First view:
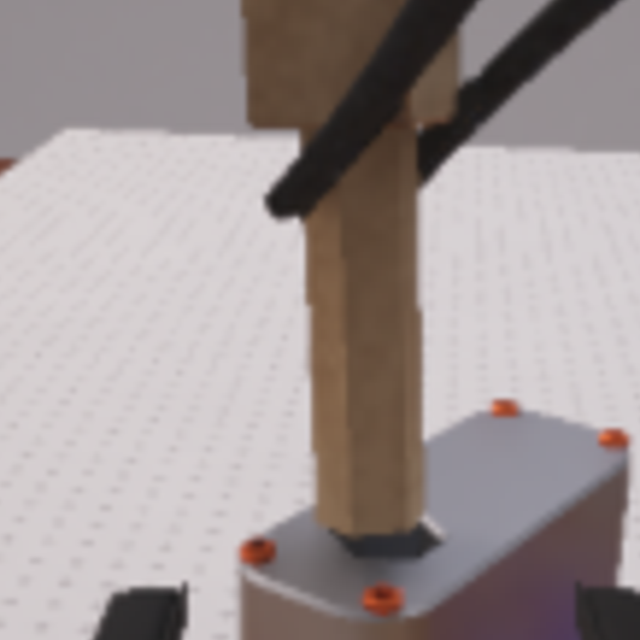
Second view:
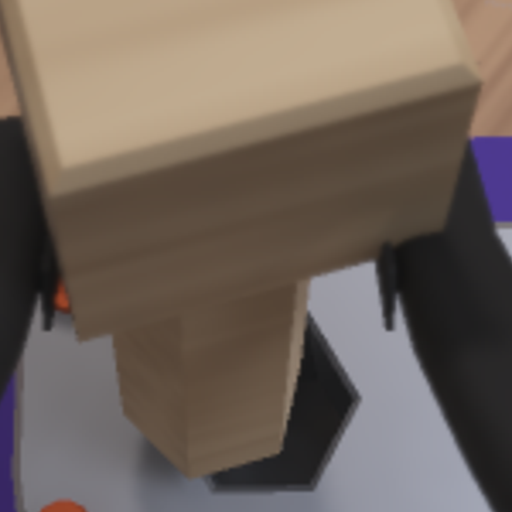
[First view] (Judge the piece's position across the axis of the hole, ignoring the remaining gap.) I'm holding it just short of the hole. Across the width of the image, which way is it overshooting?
To the left.
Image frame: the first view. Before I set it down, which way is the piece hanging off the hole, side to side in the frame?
Left
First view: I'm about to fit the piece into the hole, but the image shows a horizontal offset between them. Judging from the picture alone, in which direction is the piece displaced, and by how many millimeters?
Left, 3.0 mm.
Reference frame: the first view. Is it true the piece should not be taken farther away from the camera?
No
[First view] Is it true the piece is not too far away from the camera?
Yes
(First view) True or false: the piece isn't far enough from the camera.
True
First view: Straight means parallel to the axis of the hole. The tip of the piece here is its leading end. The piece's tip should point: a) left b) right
a
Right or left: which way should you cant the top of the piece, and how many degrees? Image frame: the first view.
Right, 4 degrees
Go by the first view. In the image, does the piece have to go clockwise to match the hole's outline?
Yes.
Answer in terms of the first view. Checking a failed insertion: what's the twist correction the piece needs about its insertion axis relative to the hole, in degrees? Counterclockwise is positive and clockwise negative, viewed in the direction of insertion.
-16°
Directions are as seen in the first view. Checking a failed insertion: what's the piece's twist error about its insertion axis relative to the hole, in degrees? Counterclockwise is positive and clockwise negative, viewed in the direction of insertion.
16°
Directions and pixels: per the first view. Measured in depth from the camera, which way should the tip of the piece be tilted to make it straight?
Away from the camera
